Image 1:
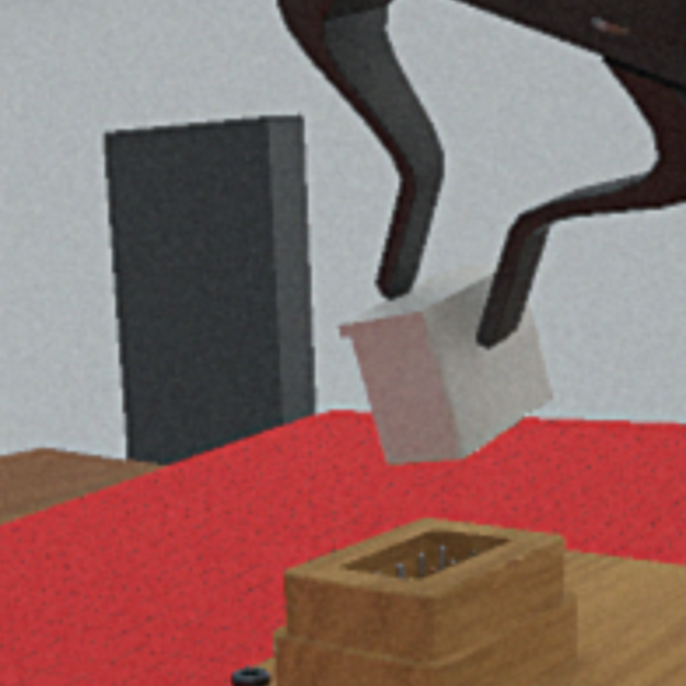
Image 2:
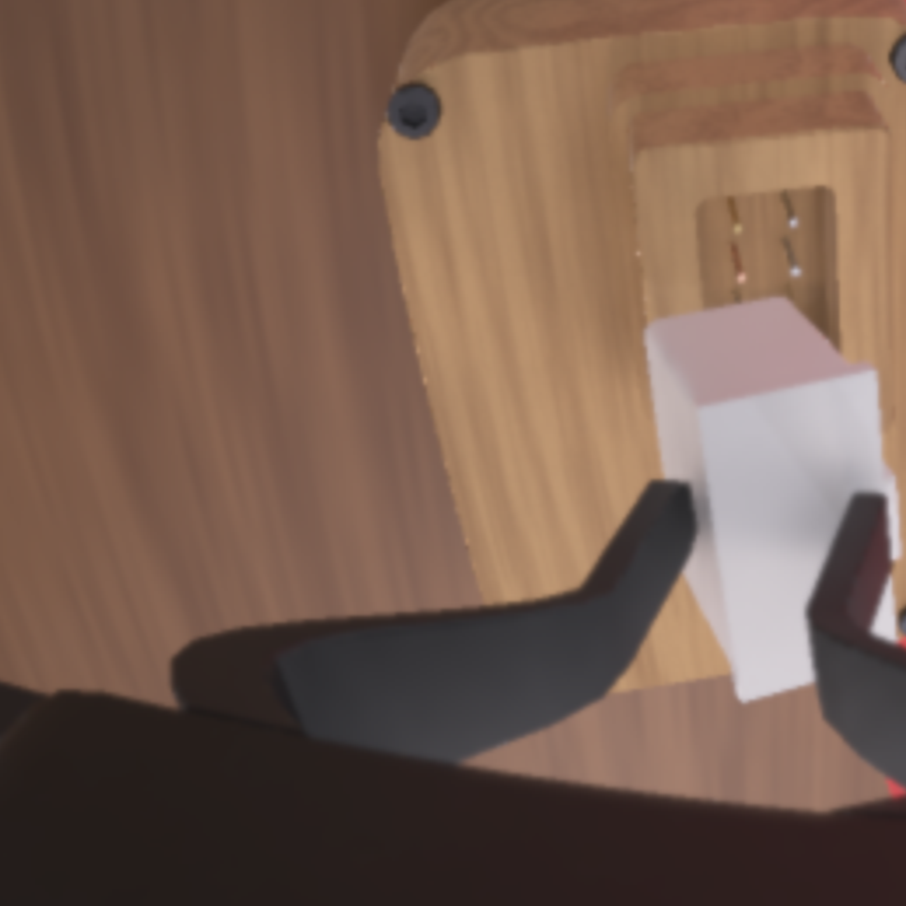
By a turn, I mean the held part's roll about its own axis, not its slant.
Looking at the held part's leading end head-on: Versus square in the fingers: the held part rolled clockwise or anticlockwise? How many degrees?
0°

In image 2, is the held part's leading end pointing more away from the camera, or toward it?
away
